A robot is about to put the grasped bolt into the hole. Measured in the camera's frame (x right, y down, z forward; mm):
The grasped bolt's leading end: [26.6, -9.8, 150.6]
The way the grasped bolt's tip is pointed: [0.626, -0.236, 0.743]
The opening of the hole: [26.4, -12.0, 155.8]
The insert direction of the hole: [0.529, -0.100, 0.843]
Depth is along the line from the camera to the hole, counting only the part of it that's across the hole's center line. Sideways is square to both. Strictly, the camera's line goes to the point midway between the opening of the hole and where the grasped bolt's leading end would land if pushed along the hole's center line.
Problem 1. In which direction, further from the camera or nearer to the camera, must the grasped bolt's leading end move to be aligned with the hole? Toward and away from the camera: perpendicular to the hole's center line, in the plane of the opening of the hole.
further
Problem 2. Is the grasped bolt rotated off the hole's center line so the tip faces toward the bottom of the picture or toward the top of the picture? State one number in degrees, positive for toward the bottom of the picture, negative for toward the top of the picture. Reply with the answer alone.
-8
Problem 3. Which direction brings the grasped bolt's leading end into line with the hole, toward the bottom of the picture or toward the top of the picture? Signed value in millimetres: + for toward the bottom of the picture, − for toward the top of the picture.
-1.9
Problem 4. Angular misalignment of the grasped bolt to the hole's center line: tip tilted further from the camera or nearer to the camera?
nearer
